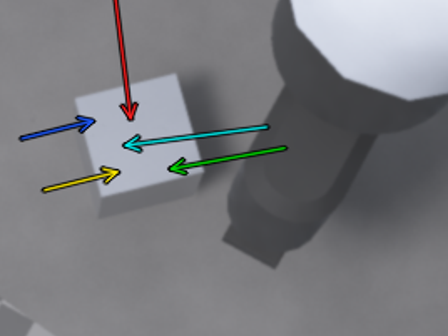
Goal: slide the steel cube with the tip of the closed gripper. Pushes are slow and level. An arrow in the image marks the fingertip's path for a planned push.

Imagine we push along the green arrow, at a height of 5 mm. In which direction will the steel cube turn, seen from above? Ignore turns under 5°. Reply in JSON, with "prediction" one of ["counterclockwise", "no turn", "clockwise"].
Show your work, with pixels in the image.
The push goes from [285, 148] to [171, 168].
In the image, it goes mostly left.
The center of mass is at [135, 148]. Projected to the push's height, it's at [133, 157].
The push's line passes below the center of mass.
Pushing left, below the center of mass, turns it clockwise.
Answer: {"prediction": "clockwise"}
